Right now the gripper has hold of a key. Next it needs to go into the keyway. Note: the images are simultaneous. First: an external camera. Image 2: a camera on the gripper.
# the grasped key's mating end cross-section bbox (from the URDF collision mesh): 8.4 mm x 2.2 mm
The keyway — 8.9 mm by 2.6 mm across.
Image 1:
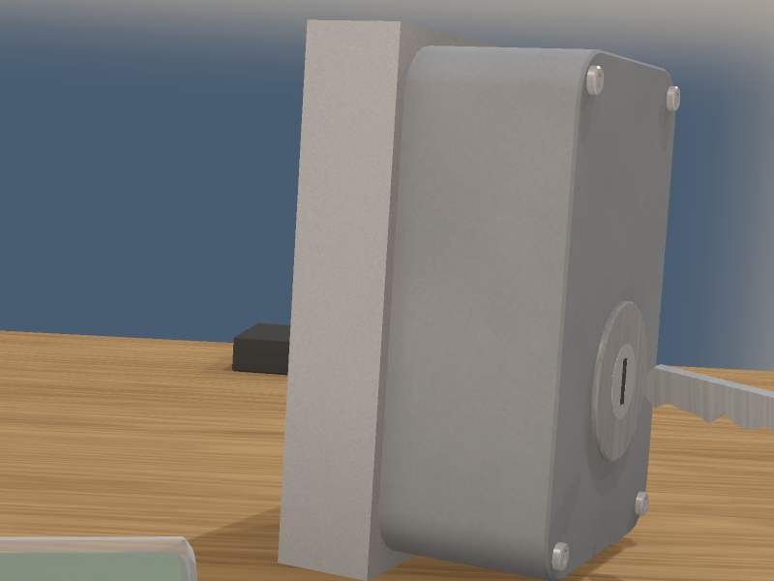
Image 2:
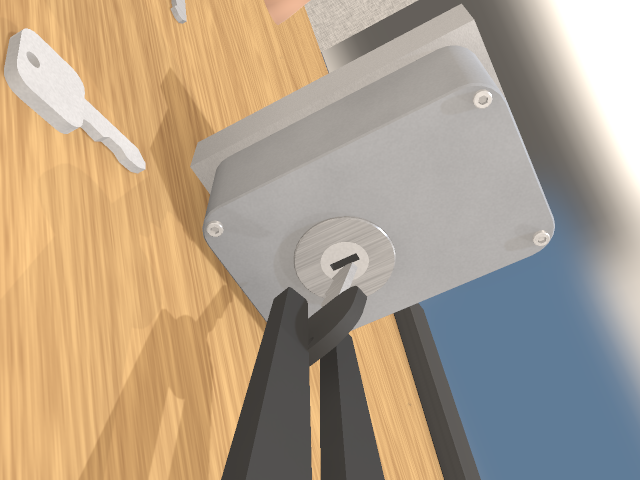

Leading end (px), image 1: (644, 383)
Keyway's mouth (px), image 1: (623, 381)
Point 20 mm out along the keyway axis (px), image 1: (729, 394)
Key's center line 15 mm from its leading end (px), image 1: (712, 401)
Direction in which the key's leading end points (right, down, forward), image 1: [-0.70, -0.17, 0.70]
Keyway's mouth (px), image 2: (344, 262)
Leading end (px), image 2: (345, 269)
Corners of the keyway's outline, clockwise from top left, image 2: (329, 264), (356, 252), (360, 259), (333, 270)
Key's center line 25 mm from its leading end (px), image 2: (331, 303)
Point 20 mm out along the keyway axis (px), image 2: (348, 304)
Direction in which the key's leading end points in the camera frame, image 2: [0.19, -0.31, 0.93]
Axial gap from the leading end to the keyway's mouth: 4.1 mm
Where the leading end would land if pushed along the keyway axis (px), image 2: (345, 261)
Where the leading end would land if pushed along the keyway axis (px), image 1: (623, 380)
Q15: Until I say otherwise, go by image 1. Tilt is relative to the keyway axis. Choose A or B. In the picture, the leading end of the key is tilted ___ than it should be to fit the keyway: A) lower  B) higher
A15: B
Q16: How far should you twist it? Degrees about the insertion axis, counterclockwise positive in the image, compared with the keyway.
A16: -16
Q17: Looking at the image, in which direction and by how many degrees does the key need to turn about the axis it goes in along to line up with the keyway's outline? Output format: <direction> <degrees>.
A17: clockwise 16
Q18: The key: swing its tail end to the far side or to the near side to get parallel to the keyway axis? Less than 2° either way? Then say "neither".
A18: Far side
